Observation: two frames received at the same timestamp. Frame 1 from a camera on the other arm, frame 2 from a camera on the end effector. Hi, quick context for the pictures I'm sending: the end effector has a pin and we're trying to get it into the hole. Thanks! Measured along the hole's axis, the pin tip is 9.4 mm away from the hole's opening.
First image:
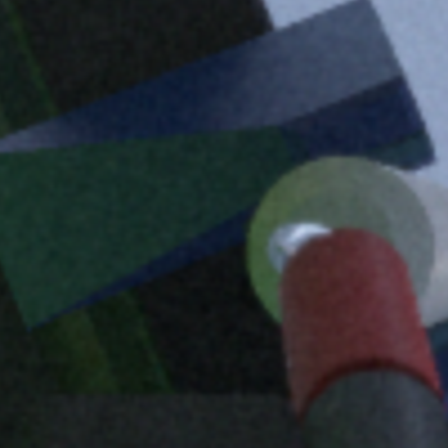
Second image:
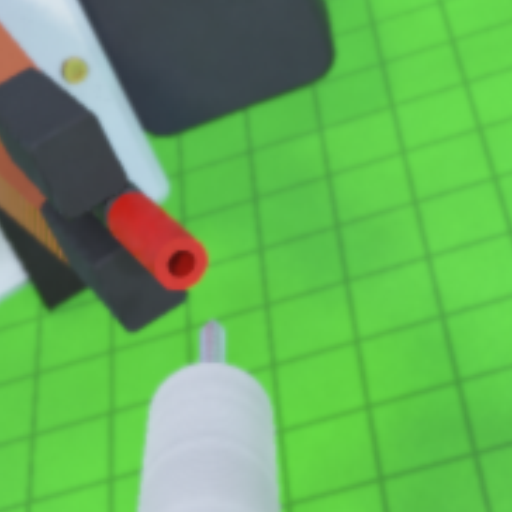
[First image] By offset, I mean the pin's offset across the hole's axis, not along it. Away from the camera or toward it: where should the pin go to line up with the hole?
Toward it
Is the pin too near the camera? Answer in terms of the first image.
No
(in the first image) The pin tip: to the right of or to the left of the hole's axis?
Left
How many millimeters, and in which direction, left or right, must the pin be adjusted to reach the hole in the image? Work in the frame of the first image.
3 mm, right
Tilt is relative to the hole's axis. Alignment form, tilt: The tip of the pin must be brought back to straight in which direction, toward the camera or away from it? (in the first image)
The tip must be brought back 21° away from the camera.
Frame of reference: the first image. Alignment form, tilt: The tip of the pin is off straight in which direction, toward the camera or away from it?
The tip is off straight by 21° toward the camera.
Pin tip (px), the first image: [281, 249]
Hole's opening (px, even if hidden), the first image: [344, 290]
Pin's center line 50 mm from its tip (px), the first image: [391, 252]
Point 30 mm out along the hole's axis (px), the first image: [306, 100]
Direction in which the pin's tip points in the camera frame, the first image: [-0.20, 0.08, -0.98]
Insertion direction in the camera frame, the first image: [0.00, 0.41, -0.91]
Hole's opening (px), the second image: [181, 263]
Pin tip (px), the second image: [213, 321]
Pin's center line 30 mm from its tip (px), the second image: [210, 457]
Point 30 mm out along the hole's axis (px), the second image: [303, 380]
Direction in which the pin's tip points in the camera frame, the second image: [0.00, -0.29, 0.96]
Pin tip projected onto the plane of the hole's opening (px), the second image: [179, 287]
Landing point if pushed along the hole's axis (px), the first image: [291, 318]
